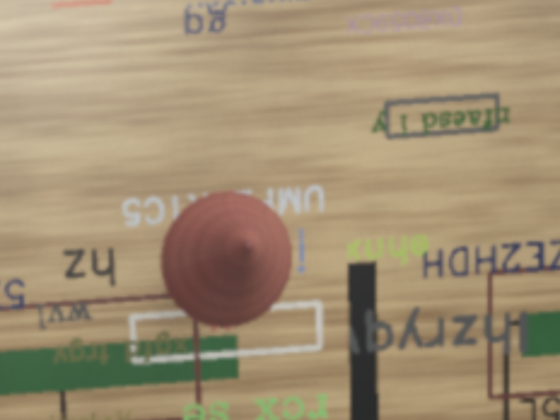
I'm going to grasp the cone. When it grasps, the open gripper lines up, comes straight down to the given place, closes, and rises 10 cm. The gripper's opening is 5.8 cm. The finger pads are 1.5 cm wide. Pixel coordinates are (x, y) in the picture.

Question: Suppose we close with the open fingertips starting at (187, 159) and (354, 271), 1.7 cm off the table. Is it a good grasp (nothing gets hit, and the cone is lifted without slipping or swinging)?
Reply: No.
